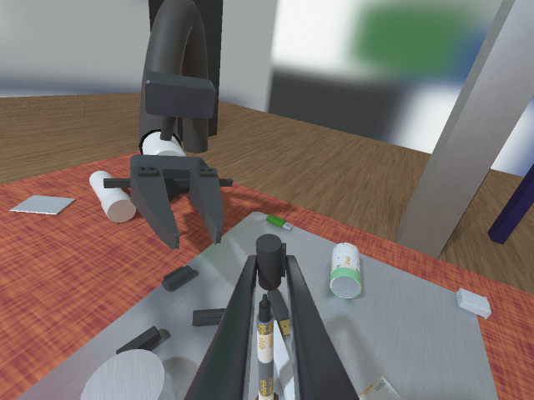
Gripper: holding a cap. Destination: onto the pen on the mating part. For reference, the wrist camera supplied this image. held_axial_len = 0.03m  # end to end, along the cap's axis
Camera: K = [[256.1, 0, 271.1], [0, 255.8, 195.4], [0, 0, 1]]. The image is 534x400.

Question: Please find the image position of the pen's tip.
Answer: [264, 295]

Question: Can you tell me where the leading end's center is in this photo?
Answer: [269, 281]

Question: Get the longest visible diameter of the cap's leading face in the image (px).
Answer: 23

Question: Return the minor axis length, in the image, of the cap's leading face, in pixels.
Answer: 19

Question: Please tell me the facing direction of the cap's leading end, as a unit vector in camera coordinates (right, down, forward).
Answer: [0.02, 0.83, 0.56]

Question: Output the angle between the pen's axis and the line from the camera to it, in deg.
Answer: 45.6

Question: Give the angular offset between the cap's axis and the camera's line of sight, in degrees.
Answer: 37.2

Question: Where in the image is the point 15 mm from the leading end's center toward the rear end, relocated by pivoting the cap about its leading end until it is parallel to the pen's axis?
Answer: [269, 259]

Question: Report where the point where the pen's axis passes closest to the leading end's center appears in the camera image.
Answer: [264, 280]

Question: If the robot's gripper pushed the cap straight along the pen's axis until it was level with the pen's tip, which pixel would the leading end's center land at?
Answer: [269, 295]

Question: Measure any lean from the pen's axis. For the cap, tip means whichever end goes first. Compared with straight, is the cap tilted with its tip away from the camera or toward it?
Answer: It's tilted with its tip away from the camera.

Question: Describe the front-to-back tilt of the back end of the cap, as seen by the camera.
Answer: Leaning toward the camera

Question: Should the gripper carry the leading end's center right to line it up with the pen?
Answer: No

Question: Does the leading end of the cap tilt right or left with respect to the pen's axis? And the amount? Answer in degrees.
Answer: 1.1 degrees right
